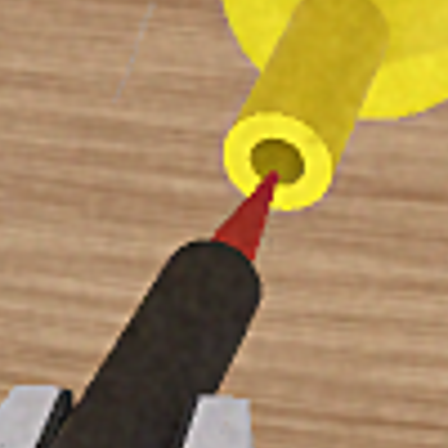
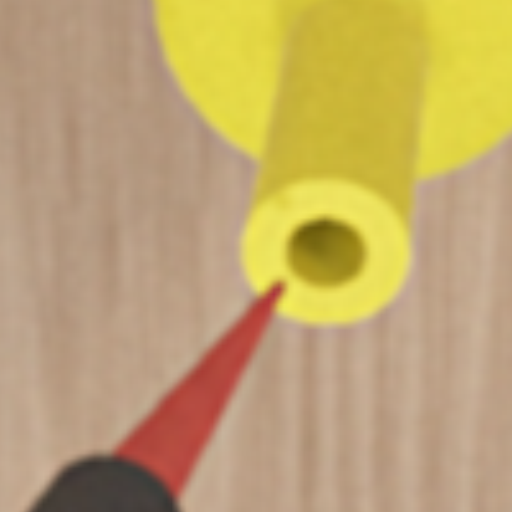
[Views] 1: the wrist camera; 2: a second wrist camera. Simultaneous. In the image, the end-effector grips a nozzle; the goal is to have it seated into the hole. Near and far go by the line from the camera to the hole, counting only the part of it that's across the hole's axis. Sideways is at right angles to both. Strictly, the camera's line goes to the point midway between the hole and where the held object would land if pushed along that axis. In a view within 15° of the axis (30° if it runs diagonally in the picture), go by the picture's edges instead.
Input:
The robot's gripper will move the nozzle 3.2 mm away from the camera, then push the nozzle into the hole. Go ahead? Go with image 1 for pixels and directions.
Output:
No. Swing the nozzle's rear end 14° away from the camera, pivoting on its tip. Then make that move, and guide it straight in.
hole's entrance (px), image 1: (277, 162)
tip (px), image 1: (273, 176)
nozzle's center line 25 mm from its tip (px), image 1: (226, 259)
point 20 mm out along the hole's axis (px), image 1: (229, 262)
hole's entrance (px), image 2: (326, 252)
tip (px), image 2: (280, 285)
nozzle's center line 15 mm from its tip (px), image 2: (209, 386)
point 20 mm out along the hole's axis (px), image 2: (302, 407)
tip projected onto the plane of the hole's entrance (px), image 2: (289, 234)
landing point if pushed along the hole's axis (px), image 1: (289, 142)
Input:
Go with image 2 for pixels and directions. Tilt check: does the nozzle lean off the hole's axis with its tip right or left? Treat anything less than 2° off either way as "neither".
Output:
right
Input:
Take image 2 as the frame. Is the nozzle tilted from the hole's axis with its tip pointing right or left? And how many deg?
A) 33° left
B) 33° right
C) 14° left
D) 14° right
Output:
D
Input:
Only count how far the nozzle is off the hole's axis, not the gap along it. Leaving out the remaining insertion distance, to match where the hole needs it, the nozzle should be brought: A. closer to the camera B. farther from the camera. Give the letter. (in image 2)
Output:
B
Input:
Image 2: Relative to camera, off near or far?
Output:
Near
